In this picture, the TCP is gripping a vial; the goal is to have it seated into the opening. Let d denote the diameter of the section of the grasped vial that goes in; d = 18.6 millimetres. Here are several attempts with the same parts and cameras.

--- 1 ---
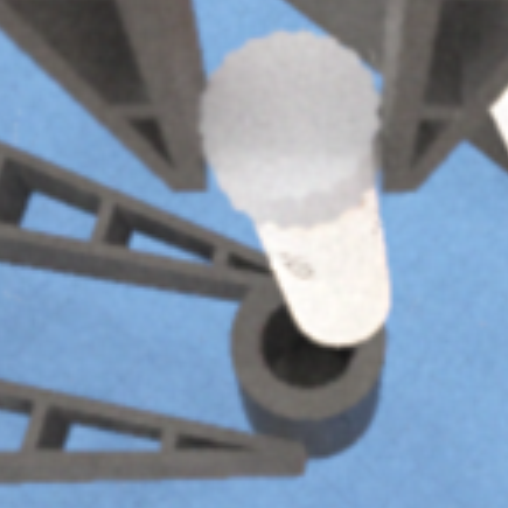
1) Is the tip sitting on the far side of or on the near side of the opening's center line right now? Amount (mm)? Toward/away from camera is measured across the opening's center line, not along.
0.2 mm to the far side
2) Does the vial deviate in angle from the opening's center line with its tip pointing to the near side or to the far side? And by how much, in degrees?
3 degrees to the far side
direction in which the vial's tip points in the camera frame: [0.07, 0.38, 0.92]
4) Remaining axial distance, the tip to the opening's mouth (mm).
Unclear from this far: about 10 to 38 mm. A closer look would settle it.

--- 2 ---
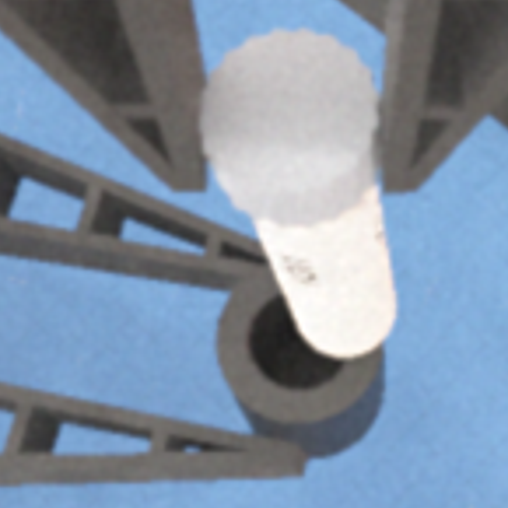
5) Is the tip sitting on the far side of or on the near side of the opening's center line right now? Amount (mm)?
1.2 mm to the far side
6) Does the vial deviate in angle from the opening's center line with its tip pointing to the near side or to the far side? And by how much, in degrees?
1 degree to the near side
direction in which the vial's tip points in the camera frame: [0.08, 0.41, 0.91]
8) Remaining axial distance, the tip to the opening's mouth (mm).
Unclear from this far: about 0 to 20 mm. A closer look would settle it.

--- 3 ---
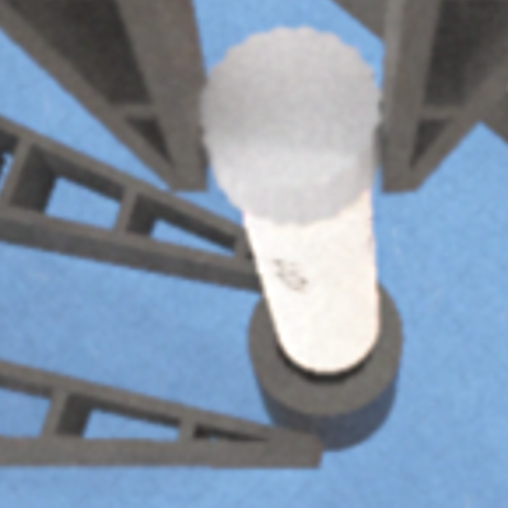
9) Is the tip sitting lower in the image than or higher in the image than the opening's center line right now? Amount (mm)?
5.3 mm lower
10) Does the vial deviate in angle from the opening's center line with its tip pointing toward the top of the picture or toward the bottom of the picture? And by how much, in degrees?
2 degrees down
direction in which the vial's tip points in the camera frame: [0.04, 0.44, 0.90]
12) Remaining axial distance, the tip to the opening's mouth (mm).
Unclear from this far: about 11 to 39 mm. A closer look would settle it.

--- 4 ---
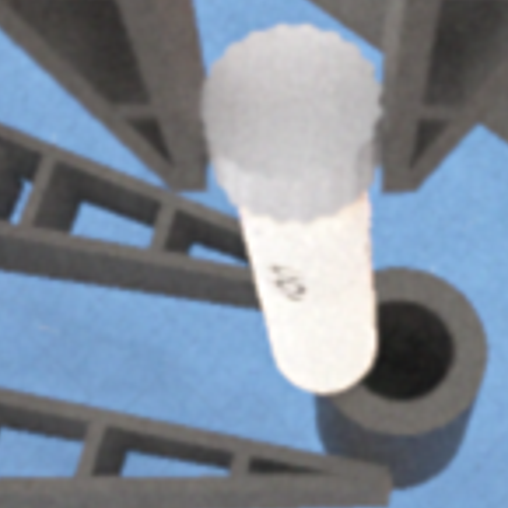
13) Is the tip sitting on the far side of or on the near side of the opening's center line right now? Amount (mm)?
1.3 mm to the near side
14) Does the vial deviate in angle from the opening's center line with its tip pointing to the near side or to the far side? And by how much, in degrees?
0 degrees
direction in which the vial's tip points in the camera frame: [0.03, 0.49, 0.87]
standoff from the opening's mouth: 1.9 mm

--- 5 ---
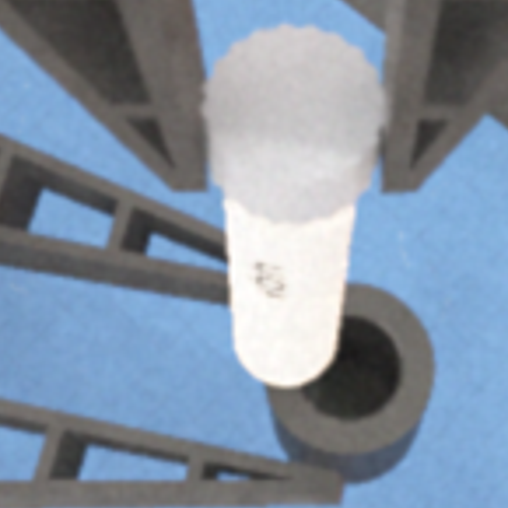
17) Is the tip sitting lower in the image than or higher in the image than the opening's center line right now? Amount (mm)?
3.6 mm higher
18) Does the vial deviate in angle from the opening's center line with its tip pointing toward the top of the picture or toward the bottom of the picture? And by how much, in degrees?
5 degrees down
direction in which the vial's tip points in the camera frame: [-0.05, 0.48, 0.88]
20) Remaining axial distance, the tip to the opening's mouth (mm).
Unclear when looking along the axis: about 0 to 16 mm. A look from the side would settle it.

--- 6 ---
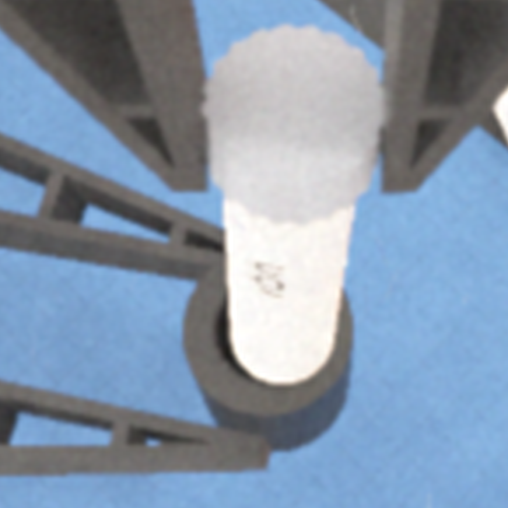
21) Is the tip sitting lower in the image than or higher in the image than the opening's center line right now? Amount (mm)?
2.7 mm lower
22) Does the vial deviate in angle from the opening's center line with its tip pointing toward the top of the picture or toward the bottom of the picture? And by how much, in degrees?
5 degrees down
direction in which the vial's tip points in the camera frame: [-0.06, 0.47, 0.88]
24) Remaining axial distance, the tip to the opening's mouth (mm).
Unclear from this far: about 0 to 15 mm. A closer look would settle it.

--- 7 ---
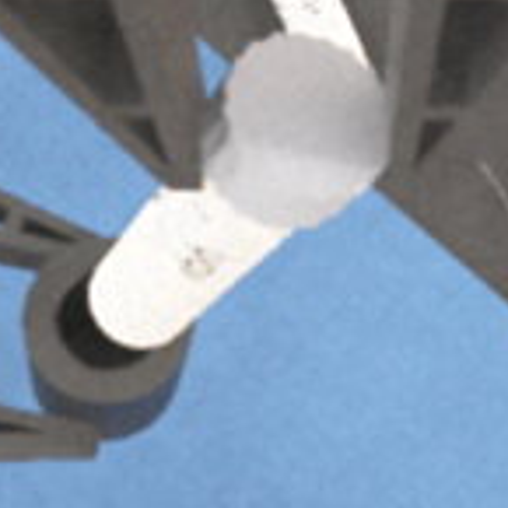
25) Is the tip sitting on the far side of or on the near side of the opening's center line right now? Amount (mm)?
0.7 mm to the far side
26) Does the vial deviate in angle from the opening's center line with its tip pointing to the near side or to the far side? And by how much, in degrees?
1 degree to the near side
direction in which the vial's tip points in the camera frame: [-0.38, 0.37, 0.85]
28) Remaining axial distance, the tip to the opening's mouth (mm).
Unclear from this far: about 0 to 23 mm. A closer look would settle it.

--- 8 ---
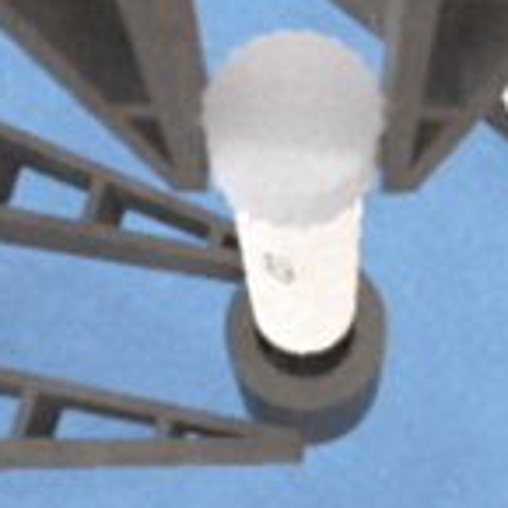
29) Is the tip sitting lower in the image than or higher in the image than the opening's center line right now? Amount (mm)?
0.0 mm
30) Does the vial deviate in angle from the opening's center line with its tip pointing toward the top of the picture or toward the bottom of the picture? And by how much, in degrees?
0 degrees
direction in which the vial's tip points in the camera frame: [-0.01, 0.40, 0.92]
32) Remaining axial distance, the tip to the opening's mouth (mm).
Unclear when looking along the axis: about 0 to 27 mm. A look from the side would settle it.
